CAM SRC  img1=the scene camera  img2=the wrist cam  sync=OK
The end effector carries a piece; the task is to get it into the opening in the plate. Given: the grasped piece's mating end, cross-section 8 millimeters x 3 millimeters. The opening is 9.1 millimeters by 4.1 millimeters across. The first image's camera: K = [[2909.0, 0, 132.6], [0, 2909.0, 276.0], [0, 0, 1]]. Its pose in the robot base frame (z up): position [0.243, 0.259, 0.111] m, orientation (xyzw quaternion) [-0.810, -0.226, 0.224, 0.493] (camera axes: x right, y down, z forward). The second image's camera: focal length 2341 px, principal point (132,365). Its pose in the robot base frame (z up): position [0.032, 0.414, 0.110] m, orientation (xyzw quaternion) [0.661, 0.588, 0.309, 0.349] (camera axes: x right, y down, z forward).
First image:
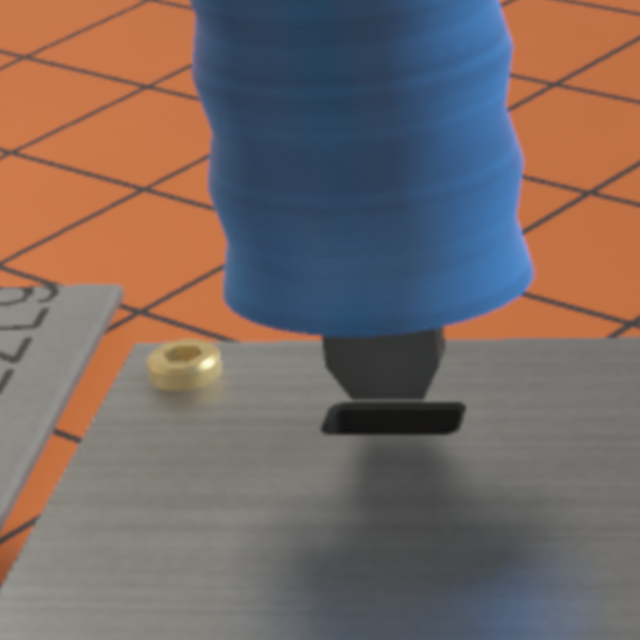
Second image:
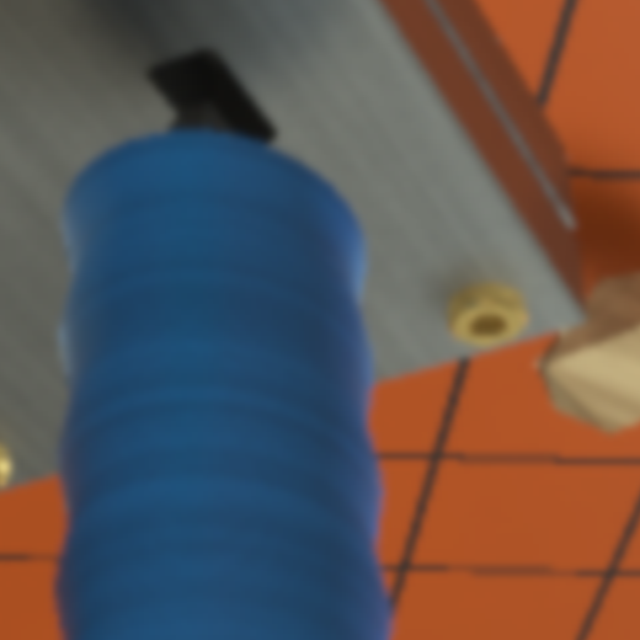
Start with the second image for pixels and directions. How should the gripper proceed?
It's lined up and straight, so slide it straight in.
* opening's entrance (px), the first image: (393,418)
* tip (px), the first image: (389,393)
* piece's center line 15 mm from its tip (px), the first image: (366,196)
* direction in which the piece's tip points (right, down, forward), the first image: [0.14, 0.90, 0.41]
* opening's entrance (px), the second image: (213,105)
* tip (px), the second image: (212,129)
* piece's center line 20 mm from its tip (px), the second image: (219,404)
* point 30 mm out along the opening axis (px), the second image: (223,528)
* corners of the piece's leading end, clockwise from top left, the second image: (179,110), (207,100), (245,148), (217,158)
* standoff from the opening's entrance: 2.0 mm
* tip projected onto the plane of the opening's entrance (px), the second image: (212,105)
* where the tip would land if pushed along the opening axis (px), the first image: (392,418)
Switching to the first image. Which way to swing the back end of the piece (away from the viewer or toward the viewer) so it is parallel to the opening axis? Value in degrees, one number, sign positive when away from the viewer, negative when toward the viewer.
0
